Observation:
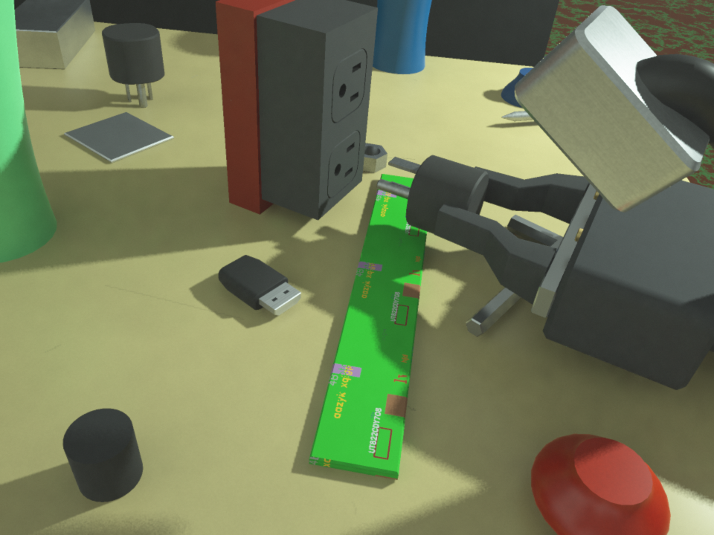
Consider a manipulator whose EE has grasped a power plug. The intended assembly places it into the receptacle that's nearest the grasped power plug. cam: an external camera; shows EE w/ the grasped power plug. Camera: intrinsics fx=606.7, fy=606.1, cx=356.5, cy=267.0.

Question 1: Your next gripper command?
It's lined up and straight, so guide it straight in.
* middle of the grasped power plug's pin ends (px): [384, 178]
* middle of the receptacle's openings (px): [344, 164]
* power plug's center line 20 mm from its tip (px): [425, 191]
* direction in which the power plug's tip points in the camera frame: [-0.88, -0.35, 0.33]
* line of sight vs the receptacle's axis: 66 degrees
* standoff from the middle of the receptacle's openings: 20.4 mm
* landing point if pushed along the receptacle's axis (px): [344, 164]
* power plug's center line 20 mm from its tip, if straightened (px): [425, 192]
